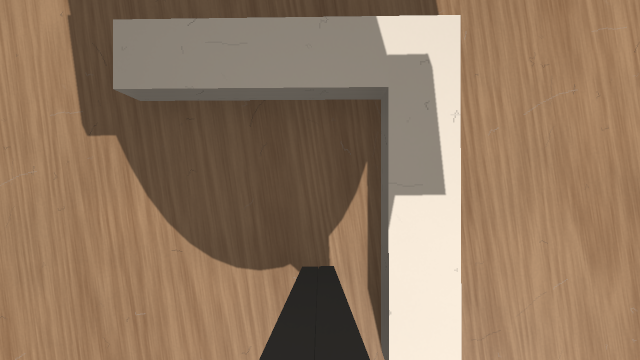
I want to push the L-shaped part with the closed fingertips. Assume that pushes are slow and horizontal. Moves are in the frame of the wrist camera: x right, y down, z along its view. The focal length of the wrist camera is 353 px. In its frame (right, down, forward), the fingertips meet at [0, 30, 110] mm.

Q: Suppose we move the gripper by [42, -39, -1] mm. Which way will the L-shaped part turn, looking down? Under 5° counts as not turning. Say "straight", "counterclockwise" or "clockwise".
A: counterclockwise
